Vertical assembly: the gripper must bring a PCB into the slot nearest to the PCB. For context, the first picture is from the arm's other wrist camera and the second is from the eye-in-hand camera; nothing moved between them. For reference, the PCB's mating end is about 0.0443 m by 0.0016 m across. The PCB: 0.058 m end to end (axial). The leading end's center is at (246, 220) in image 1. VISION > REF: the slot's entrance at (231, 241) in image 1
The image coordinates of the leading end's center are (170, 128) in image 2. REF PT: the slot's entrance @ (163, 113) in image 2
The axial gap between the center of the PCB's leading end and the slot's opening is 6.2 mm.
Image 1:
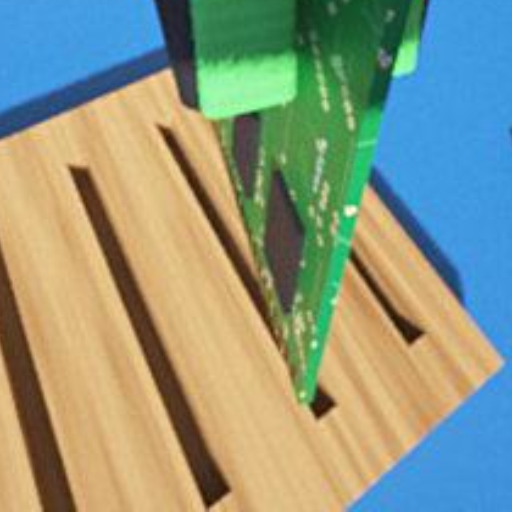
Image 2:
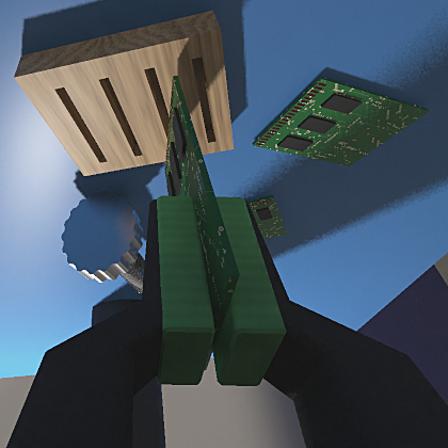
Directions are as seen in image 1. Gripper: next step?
Tilt the PCB's back end 2° right and 9° towards the camera, pivoting on its leading end. Roll it 16° counterclockwise, as seen from its back end. Move the PCB 2 mm left. Then guide it straight in.
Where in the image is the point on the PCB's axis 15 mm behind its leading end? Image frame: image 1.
(254, 148)
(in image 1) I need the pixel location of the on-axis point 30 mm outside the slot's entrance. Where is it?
(247, 125)
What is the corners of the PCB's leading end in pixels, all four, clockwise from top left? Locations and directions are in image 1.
(205, 105), (214, 103), (310, 399), (296, 403)
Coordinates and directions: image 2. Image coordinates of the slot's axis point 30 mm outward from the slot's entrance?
(174, 193)
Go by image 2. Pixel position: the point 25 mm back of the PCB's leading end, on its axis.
(184, 190)
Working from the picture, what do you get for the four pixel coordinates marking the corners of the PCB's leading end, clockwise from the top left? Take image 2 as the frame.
(172, 76), (177, 76), (168, 170), (164, 170)
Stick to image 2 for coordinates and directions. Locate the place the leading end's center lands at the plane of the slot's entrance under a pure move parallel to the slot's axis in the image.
(168, 114)
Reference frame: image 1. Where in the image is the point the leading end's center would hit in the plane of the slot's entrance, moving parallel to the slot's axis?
(243, 240)
